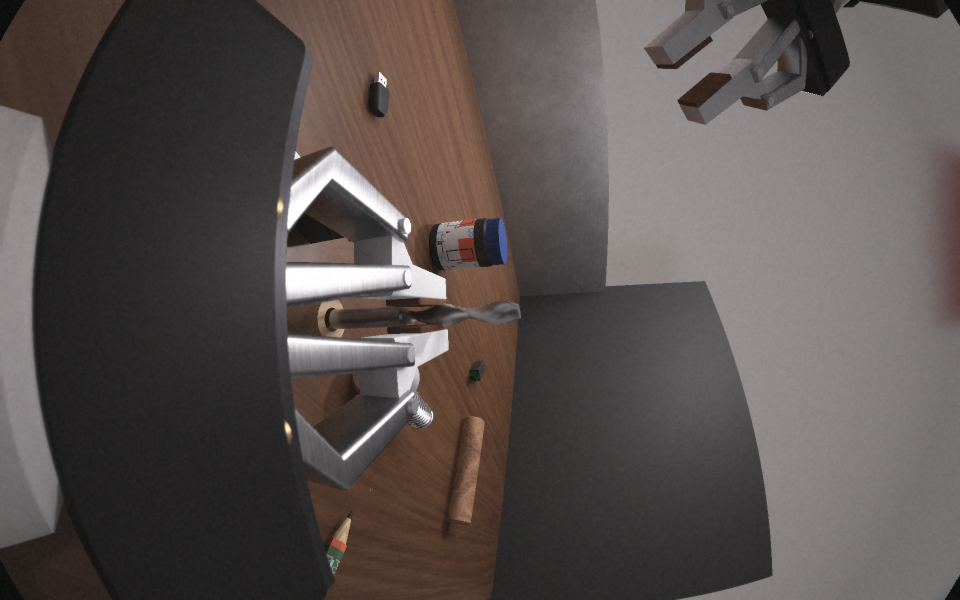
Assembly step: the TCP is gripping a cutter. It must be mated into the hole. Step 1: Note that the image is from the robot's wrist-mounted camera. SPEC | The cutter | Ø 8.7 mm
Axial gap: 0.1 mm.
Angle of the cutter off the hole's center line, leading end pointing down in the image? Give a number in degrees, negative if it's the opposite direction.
0.0
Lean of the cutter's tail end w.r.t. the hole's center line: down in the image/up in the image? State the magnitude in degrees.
0.0 degrees
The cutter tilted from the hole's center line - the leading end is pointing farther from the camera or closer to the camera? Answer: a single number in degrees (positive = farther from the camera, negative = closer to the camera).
0.0
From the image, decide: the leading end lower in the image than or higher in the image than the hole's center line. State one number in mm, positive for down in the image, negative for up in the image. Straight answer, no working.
-0.2
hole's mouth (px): [332, 319]
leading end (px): [333, 319]
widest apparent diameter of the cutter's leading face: 15 px
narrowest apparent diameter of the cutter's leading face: 9 px
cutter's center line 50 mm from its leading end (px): [436, 315]
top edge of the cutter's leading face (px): [333, 311]
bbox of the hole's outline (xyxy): [324, 307, 339, 331]
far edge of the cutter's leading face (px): [338, 319]
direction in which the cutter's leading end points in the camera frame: [-0.97, 0.05, 0.23]
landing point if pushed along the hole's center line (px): [333, 319]
